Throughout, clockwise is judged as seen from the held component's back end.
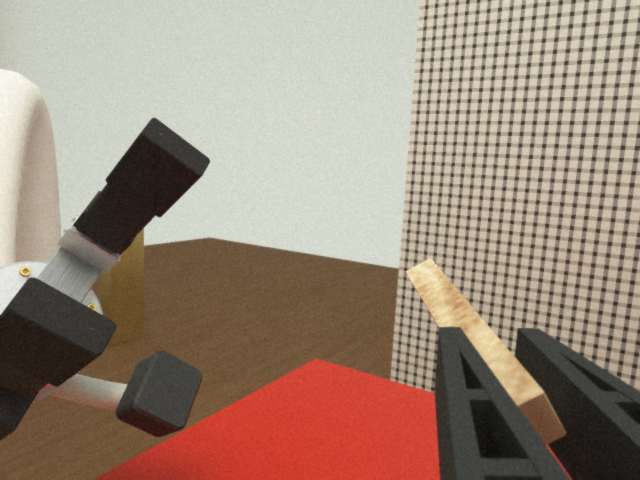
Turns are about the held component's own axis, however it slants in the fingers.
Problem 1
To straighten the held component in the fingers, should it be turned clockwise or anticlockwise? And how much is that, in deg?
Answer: 32° clockwise
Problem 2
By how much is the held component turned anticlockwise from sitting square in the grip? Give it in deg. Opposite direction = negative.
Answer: 32
